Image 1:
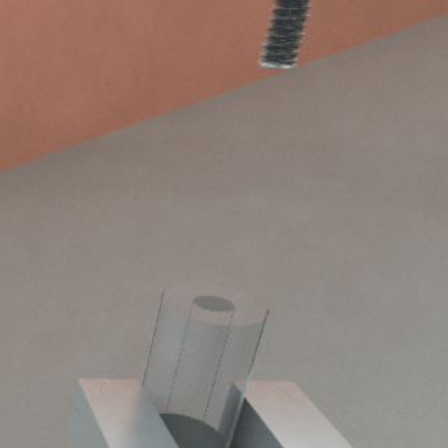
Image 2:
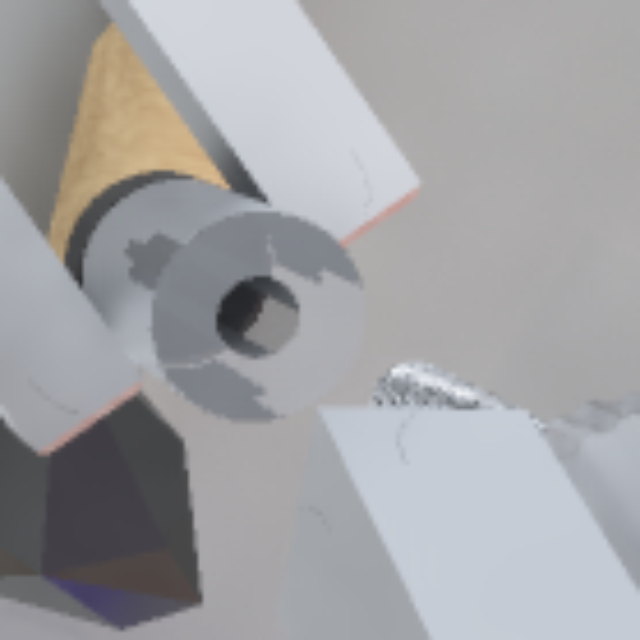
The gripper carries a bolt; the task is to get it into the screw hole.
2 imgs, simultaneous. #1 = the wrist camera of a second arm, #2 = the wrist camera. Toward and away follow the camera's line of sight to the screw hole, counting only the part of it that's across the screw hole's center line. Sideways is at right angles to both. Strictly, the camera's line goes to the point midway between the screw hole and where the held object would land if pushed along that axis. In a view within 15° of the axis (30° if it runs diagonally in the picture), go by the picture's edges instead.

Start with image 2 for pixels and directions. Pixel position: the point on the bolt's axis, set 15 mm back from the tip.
x=521, y=459
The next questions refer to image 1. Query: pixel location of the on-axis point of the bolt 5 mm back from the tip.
x=289, y=14
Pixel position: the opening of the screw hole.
x=214, y=303
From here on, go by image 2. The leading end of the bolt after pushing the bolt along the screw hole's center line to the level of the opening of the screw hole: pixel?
x=257, y=318
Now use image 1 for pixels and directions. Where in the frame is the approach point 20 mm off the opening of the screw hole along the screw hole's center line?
x=257, y=138
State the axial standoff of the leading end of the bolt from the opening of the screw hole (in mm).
27.7
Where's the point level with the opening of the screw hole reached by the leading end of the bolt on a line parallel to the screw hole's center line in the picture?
x=214, y=303
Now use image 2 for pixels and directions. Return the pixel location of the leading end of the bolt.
x=410, y=400
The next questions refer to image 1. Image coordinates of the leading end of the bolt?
x=276, y=65
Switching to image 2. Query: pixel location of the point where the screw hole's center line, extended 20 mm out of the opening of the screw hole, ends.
x=363, y=373
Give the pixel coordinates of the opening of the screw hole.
x=258, y=317
